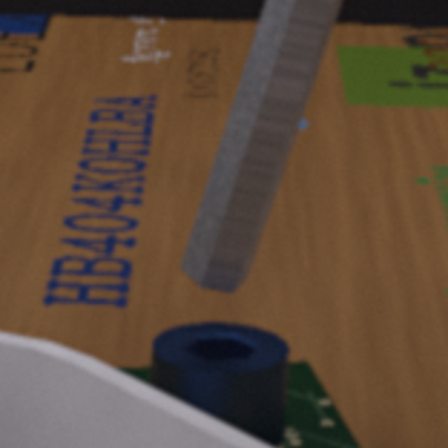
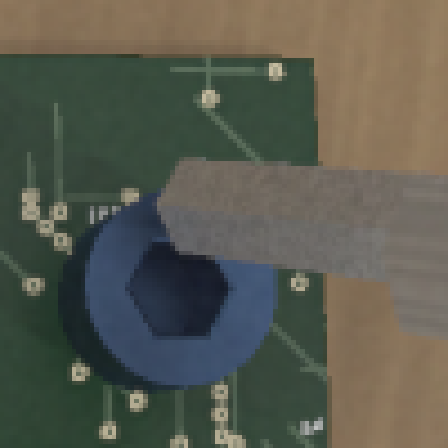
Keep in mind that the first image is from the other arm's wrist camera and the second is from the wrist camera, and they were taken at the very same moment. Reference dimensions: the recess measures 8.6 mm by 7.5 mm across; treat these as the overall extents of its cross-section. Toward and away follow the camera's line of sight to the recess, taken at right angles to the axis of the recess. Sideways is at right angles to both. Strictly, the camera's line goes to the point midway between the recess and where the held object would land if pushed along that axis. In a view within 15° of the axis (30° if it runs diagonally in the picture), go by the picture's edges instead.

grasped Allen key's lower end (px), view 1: (212, 277)
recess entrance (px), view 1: (220, 346)
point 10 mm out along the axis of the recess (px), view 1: (223, 265)
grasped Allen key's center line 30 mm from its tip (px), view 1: (288, 48)
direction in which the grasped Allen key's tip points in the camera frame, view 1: [-0.25, 0.83, 0.49]
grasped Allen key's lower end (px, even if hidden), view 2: (199, 205)
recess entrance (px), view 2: (182, 287)
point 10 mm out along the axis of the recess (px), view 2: (216, 274)
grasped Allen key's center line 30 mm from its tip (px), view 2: (414, 228)
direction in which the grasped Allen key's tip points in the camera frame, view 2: [-0.29, -0.09, 0.95]
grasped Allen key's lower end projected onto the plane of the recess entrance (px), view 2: (177, 216)
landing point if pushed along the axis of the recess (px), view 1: (210, 328)
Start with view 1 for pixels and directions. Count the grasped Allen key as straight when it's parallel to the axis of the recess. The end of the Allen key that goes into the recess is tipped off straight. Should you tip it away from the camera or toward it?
toward
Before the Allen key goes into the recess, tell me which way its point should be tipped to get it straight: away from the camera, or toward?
Toward
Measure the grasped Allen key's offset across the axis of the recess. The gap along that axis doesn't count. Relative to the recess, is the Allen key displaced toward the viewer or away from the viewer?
Away from the viewer
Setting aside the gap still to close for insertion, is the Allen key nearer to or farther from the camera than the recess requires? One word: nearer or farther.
farther
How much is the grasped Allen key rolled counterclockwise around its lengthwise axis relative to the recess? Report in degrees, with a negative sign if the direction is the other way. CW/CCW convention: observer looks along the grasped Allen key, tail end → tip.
-1
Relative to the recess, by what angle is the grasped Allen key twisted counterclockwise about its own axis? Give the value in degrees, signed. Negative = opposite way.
-1
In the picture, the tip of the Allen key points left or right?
left
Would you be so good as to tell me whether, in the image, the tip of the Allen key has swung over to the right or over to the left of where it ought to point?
It has swung 14° over to the left.
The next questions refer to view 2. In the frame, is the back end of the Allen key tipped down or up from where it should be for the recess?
down
